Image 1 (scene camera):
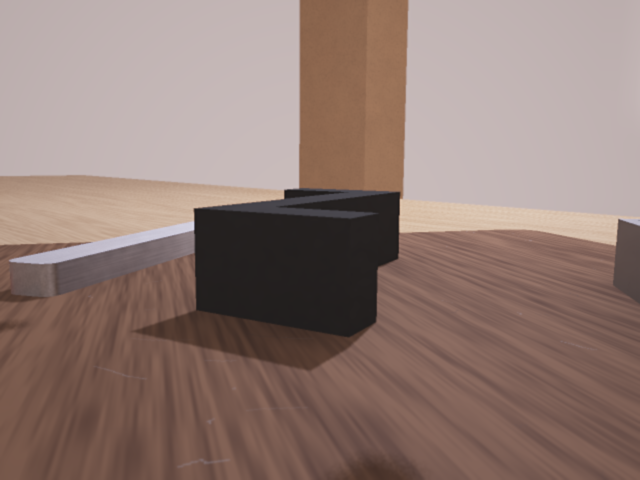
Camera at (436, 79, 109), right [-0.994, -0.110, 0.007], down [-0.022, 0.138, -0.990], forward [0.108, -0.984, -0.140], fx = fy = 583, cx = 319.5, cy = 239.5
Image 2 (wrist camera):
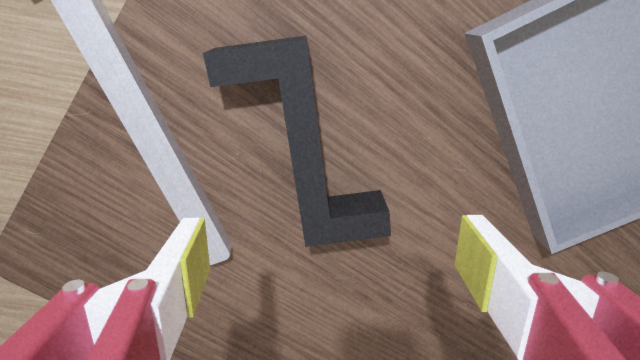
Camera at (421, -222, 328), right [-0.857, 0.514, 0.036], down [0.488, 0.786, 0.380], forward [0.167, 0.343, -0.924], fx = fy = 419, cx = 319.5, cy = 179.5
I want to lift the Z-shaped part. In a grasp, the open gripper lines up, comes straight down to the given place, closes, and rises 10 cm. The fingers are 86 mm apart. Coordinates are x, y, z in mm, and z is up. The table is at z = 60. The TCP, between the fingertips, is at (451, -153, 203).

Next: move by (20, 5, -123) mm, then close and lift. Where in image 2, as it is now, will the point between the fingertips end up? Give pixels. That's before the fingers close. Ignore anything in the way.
(297, 162)

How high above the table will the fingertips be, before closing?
20 mm

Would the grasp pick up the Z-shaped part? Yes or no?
Yes

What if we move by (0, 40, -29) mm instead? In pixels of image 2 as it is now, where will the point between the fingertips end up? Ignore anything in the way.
(375, 275)

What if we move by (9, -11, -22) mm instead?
(296, 203)

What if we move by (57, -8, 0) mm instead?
(186, 300)

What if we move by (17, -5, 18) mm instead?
(280, 285)
